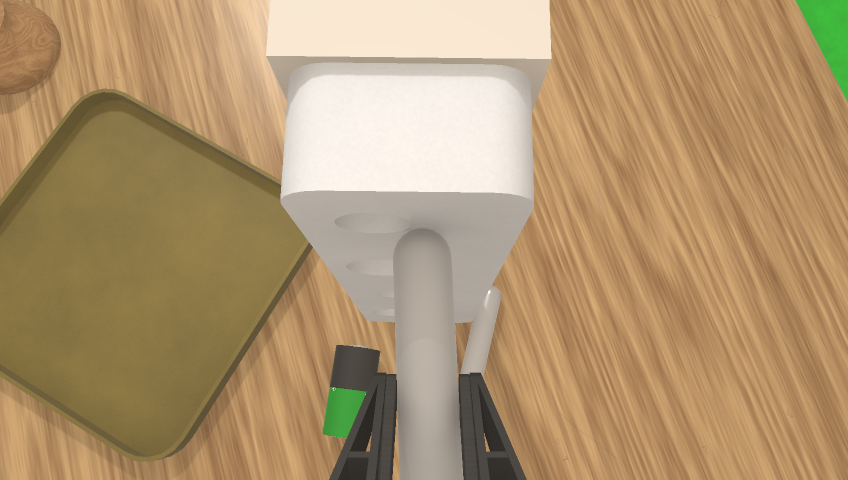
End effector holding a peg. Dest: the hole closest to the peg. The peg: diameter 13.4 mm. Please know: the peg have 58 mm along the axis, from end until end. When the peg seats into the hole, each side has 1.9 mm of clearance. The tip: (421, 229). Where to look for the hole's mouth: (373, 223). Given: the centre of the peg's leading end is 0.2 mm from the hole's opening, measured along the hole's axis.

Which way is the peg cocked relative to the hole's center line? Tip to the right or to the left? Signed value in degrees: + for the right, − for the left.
-3
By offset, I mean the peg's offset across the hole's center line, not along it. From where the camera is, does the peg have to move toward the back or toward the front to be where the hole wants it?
front
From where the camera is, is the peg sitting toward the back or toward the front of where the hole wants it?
back
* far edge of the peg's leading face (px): (420, 231)
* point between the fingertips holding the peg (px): (427, 384)
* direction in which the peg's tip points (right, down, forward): [-0.04, -0.97, 0.24]
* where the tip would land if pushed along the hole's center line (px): (421, 228)
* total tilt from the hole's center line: 3 deg
